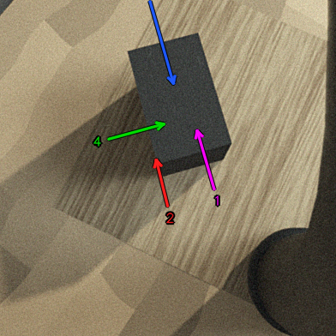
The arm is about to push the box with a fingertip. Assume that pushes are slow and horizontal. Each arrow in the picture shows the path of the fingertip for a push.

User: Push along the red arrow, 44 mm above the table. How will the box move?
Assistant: It slides, and turns clockwise by about 10° (seen from above).
